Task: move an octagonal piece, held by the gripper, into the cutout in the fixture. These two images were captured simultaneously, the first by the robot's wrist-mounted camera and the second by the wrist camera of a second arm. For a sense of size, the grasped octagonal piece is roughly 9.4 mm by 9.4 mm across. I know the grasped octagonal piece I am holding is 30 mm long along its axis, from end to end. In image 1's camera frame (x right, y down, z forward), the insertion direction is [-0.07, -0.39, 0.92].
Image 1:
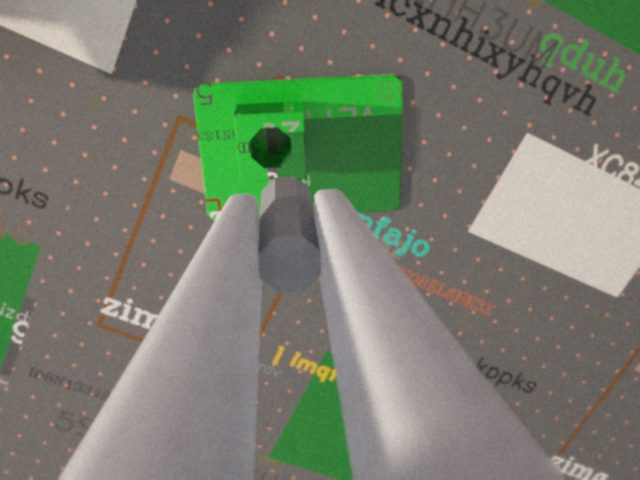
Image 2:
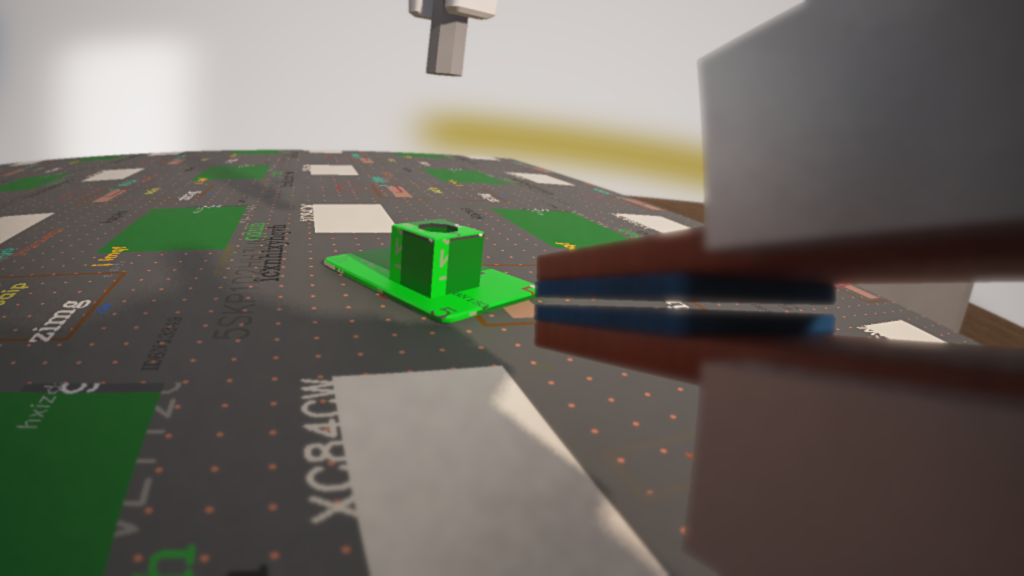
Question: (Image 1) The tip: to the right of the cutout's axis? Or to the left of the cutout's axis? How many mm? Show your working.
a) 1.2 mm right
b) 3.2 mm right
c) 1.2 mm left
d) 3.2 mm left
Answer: Tip at [286, 199], cutout at [271, 148]
Gap along the axis ≈ 41.3 mm
Pushed straight in, it lands at [283, 148]
Its miss has a component of 12.3 px to the right
Scale that way ≈ 3.83 px/mm
Offset = 12.3 / 3.83 = 3.2 mm
So: b
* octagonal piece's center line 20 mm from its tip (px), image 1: [288, 239]
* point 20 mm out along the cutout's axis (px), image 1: [270, 169]
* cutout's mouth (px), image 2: [438, 227]
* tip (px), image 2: [444, 74]
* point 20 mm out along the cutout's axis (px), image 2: [444, 154]
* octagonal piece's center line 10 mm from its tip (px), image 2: [447, 38]
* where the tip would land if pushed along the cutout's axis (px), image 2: [430, 225]
